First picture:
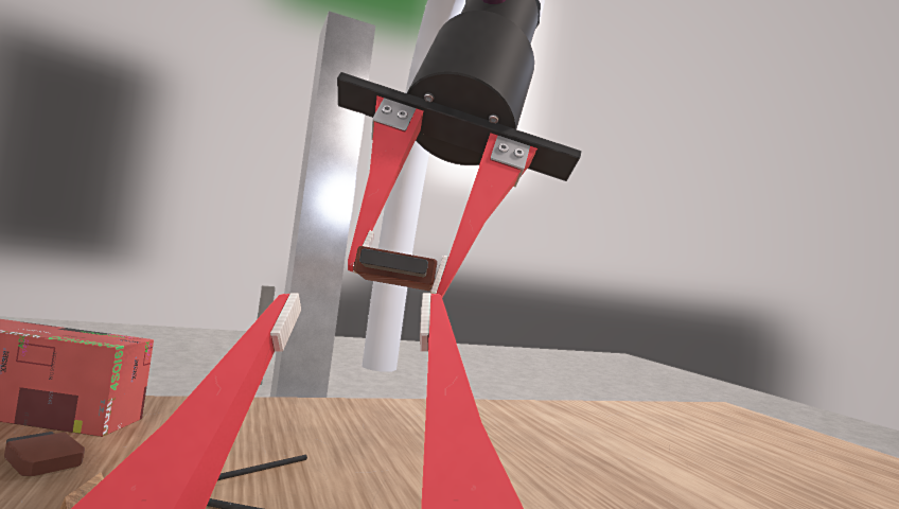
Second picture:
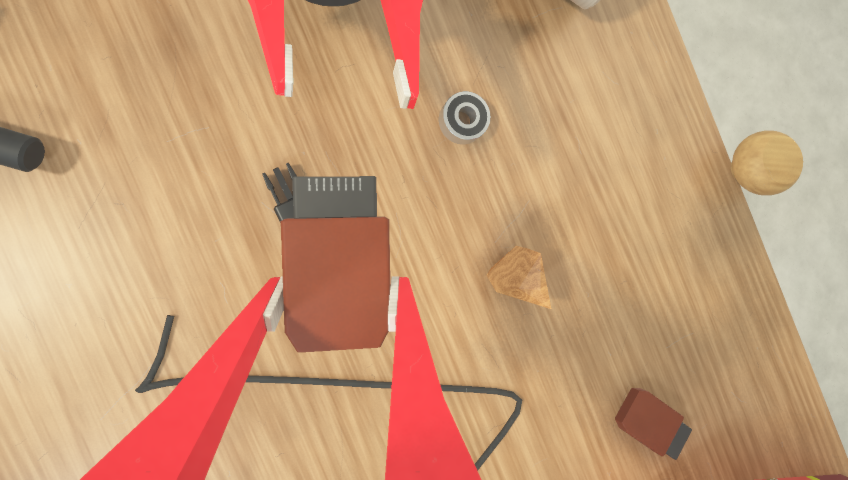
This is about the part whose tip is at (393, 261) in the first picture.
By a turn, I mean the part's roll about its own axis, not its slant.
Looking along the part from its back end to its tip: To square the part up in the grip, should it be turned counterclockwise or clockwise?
Counterclockwise
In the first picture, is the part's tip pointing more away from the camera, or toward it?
Toward
